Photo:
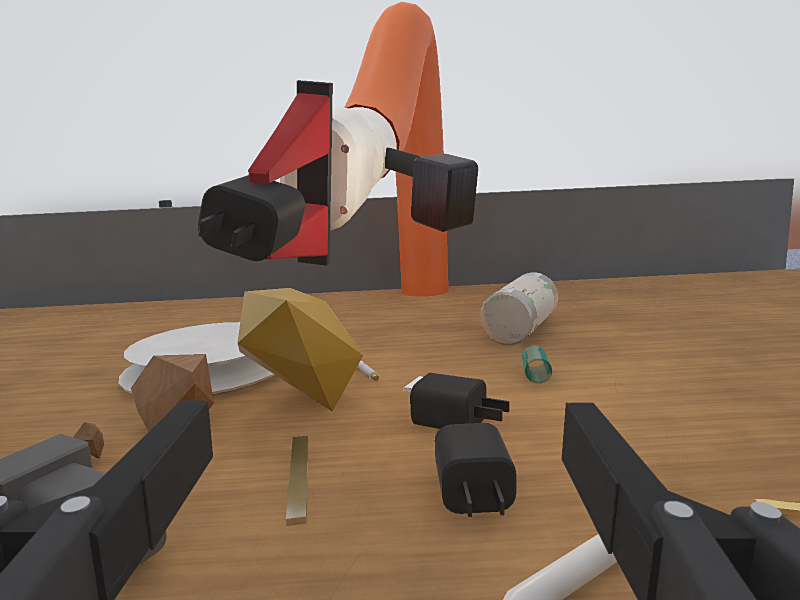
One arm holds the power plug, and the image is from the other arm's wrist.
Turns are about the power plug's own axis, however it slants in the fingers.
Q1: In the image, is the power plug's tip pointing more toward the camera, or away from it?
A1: toward
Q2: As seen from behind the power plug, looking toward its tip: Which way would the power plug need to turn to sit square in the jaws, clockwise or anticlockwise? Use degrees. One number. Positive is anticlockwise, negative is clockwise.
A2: -12
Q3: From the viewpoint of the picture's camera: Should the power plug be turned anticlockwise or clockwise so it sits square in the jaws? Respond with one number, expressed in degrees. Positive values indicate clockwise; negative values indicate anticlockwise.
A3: -12
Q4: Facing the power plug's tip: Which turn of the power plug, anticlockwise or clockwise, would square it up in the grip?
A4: anticlockwise
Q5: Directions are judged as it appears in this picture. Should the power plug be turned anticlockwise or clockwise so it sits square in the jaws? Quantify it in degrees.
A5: anticlockwise, 12°
